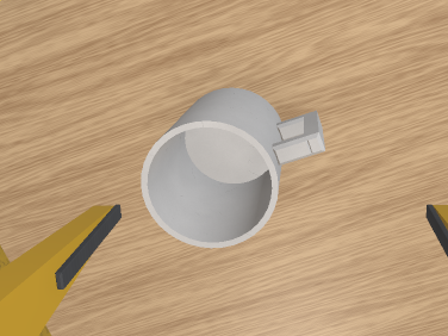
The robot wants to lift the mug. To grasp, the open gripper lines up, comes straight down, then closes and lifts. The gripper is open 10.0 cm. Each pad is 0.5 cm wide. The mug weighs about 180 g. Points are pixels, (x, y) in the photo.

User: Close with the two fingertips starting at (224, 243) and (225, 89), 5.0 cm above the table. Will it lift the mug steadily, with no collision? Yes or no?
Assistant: Yes
